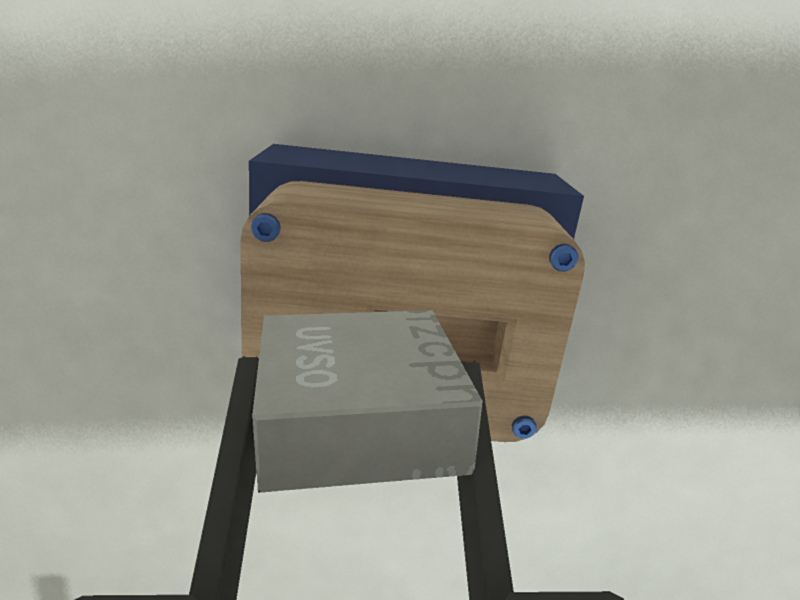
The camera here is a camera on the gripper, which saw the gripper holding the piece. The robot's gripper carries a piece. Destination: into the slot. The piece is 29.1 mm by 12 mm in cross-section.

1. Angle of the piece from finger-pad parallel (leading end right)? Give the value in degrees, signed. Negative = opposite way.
-7

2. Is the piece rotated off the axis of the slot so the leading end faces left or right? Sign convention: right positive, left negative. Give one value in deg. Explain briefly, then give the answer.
Leading end at [349, 342]
30 mm back along its center line: [370, 447]
If it were straight, that would be at [330, 451]
The difference has a component of 40.2 px right
At about 7.72 px/mm, that's 40.2 / 7.72 = 5.2 mm
Its rear end leans asin(5.2 / 30) = 10° that way, so its leading end points left
Final answer: -10

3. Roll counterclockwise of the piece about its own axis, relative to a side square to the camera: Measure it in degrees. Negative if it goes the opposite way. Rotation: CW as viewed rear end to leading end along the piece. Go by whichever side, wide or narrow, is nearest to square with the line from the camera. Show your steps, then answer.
Across its leading end, its midline runs from [268, 345] to [427, 339]
Square to the camera, that would run from [270, 358] to [426, 326]
So it's rolled about 10° clockwise
Final answer: -10

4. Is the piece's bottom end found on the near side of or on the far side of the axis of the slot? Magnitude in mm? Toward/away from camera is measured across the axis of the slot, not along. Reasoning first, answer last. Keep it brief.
Leading end at [349, 342], slot at [437, 345]
Gap along the axis ≈ 25.7 mm
Pushed straight in, it lands at [359, 287]
Its miss has a component of 56.7 px to the near side
Scale that way ≈ 4.02 px/mm
Offset = 56.7 / 4.02 = 14.1 mm
Final answer: near side, 14.1 mm

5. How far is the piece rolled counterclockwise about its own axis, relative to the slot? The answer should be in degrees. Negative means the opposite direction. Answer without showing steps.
3

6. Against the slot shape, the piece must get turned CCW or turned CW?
CW

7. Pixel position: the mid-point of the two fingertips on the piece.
[360, 377]

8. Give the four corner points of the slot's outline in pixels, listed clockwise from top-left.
[374, 312], [508, 325], [498, 375], [369, 364]

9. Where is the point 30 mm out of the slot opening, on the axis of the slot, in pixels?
[447, 423]
